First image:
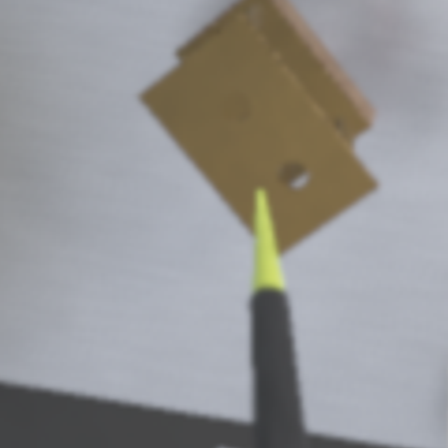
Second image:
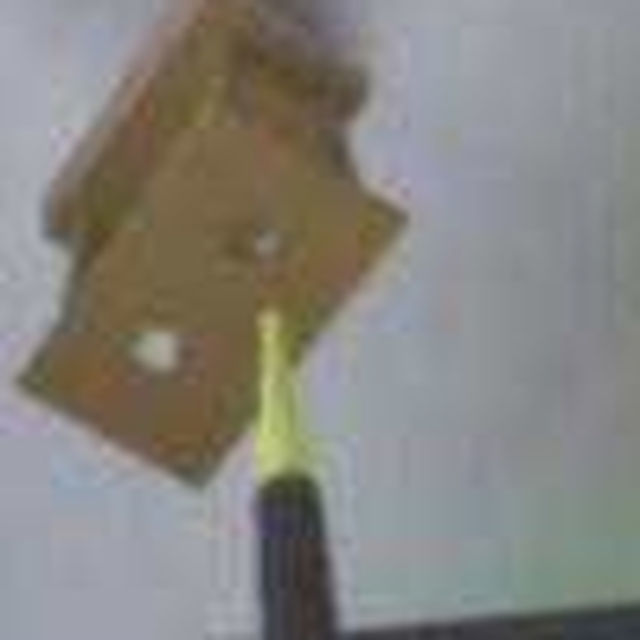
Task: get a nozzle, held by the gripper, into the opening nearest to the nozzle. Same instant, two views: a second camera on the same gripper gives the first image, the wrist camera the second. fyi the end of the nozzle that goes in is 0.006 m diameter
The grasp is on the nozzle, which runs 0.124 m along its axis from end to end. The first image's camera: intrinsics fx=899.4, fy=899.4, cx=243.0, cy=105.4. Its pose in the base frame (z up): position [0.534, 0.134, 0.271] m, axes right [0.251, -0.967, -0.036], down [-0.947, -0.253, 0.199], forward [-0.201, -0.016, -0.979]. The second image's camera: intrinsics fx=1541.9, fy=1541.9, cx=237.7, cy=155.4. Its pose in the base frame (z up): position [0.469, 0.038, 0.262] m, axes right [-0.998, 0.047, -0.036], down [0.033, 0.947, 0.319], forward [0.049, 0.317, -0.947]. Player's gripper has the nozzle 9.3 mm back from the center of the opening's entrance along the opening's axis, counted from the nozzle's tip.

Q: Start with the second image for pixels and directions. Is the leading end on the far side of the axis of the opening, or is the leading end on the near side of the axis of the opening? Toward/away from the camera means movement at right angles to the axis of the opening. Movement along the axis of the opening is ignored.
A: Far side

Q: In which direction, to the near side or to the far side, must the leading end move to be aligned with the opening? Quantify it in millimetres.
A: Near side, 6 mm

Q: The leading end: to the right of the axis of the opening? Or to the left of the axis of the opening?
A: Right

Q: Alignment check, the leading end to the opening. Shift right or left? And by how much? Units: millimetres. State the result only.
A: Left, 2 mm

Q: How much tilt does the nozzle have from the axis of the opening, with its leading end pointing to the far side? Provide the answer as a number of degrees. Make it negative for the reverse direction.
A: 6.1

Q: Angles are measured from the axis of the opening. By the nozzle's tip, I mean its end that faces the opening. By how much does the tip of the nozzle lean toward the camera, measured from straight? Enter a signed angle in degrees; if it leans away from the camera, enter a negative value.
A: -6.1°

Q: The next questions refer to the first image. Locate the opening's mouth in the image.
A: (292, 176)

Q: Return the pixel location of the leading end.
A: (260, 192)

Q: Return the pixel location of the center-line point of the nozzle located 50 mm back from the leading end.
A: (268, 295)

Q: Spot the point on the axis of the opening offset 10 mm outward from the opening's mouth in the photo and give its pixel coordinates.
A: (290, 190)

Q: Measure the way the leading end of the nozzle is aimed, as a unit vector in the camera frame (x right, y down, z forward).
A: [-0.01, -0.26, 0.97]

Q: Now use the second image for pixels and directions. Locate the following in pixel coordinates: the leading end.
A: (271, 310)

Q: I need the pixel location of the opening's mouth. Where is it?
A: (246, 239)

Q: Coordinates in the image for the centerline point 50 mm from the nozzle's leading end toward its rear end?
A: (287, 487)

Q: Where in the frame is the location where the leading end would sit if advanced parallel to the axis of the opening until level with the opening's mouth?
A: (268, 280)

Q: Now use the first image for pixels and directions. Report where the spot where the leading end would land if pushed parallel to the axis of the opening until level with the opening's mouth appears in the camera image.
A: (263, 179)

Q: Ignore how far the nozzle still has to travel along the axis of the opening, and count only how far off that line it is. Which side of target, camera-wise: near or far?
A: Far.
